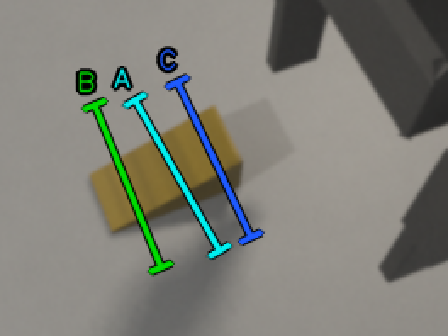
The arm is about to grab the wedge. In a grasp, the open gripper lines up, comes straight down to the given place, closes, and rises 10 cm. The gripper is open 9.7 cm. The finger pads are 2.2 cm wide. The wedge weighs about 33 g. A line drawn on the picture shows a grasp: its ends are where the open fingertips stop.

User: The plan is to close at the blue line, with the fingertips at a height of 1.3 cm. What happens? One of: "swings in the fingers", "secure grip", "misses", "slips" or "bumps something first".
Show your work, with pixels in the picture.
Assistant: Open fingertips: (177, 82) and (251, 237)
Way in: clear.
The fingers overlap it by 1.4 cm from their tips.
Width at the pads: 3.4 cm
Once gripped, the pads press on it head-on.
Weight: about 33 g
Center of mass: (181, 167), 1.9 cm horizontally from the middle of where it's gripped
The pads can hold that.
Answer: secure grip
